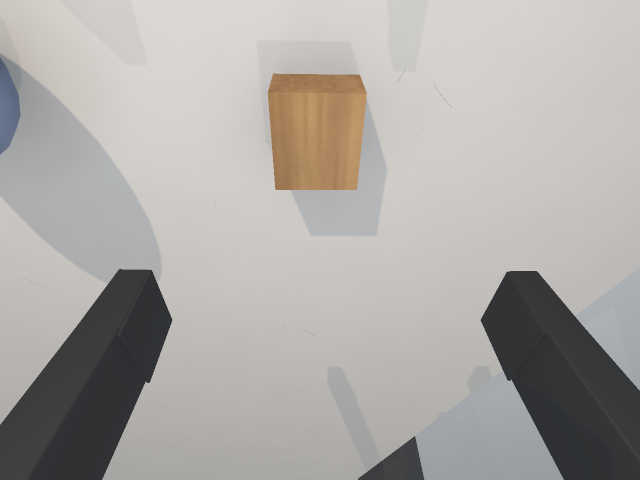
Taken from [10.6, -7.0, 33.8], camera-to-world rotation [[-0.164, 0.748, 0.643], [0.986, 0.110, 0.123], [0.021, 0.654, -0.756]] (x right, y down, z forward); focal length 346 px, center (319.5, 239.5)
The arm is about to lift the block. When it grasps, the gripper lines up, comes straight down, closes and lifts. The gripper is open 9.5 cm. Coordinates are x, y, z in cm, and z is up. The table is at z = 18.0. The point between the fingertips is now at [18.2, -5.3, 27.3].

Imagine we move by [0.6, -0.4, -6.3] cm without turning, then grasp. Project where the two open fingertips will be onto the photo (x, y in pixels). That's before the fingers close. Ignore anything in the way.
[203, 191] and [421, 193]

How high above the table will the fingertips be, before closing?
3.0 cm

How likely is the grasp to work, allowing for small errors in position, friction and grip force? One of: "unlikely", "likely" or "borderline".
unlikely

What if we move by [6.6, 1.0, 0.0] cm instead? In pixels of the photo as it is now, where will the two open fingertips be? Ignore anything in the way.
[208, 403] and [438, 401]

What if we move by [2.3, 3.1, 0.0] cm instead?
[267, 347] and [544, 347]
